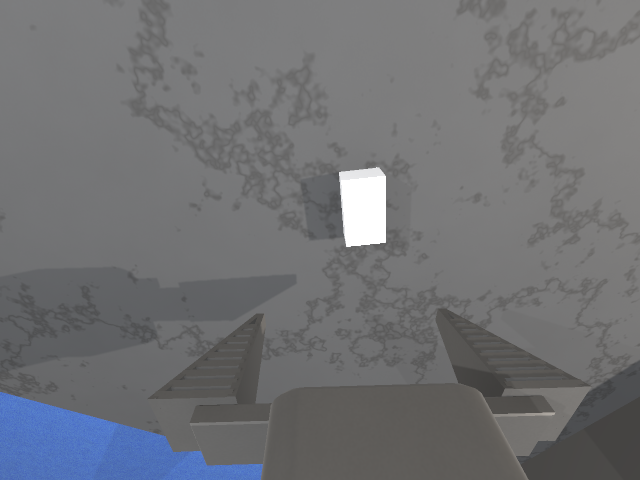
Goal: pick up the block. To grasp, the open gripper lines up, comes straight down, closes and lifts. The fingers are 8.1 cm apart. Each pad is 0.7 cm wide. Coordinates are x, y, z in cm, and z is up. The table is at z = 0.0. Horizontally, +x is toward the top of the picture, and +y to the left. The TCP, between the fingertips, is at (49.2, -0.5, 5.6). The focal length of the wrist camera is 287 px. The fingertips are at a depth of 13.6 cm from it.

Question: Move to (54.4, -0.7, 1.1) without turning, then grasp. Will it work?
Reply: Yes

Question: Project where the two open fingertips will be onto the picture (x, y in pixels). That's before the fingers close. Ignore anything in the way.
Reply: (273, 183) and (427, 179)

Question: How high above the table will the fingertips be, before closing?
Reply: 1.1 cm
